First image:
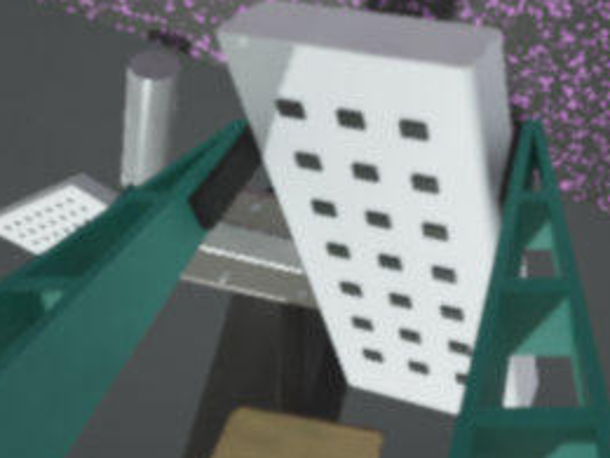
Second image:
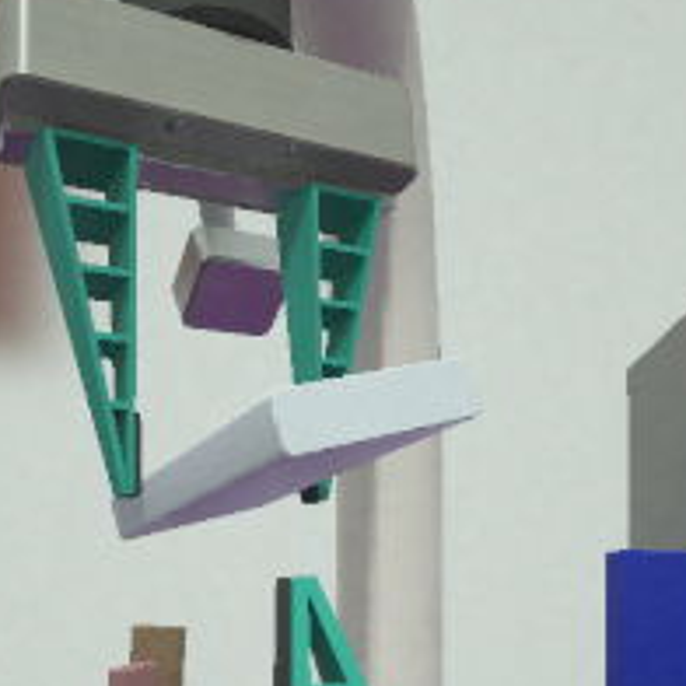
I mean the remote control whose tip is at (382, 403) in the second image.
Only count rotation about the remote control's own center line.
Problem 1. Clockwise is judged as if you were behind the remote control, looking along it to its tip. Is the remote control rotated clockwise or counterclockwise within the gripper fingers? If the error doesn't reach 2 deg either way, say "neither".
Clockwise
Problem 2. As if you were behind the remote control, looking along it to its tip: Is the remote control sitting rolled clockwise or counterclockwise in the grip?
Clockwise
